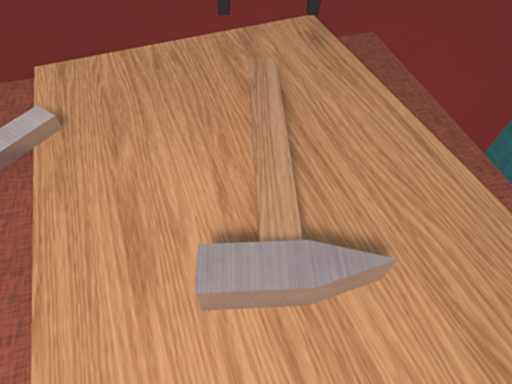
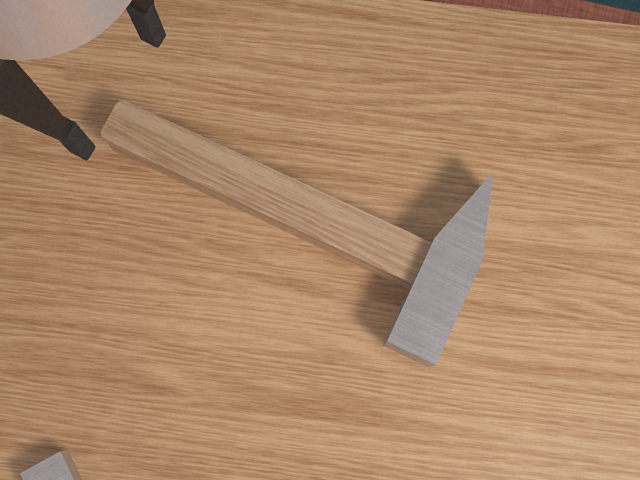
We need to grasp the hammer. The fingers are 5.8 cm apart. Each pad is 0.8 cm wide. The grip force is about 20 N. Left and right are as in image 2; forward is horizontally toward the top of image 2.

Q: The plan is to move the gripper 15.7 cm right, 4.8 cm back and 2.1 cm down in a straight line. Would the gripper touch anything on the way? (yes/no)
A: no
